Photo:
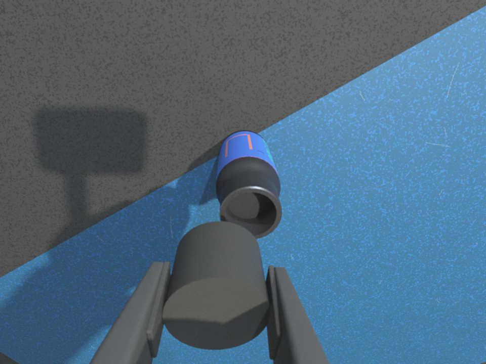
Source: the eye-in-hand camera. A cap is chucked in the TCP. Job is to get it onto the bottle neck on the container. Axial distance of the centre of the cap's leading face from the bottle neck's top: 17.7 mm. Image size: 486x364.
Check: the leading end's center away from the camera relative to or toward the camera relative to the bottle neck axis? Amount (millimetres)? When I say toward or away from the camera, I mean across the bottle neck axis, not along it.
8 mm away

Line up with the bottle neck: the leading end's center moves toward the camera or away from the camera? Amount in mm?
8 mm toward

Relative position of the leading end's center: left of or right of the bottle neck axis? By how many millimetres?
14 mm left

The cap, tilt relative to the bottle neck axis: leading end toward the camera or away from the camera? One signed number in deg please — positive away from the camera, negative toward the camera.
-1

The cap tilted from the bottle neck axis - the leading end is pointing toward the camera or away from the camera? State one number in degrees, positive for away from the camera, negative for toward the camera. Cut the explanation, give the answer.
-1
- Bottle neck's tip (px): (250, 215)
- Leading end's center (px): (218, 254)
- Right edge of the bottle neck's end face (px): (281, 214)
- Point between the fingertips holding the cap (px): (218, 276)
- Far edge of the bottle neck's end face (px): (250, 239)
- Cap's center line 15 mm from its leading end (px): (218, 283)
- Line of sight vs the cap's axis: 42 deg
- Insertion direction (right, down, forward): [-0.04, -0.42, 0.91]
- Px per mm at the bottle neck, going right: 2.2
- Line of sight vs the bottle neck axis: 33 deg
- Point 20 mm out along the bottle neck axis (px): (254, 242)
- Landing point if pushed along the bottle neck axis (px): (220, 229)
